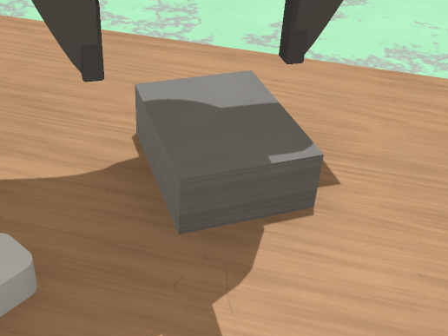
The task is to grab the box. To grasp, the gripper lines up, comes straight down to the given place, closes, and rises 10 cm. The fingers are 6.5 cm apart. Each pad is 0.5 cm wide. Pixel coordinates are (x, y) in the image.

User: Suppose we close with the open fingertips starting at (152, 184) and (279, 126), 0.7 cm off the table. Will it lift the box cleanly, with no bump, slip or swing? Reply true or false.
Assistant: true
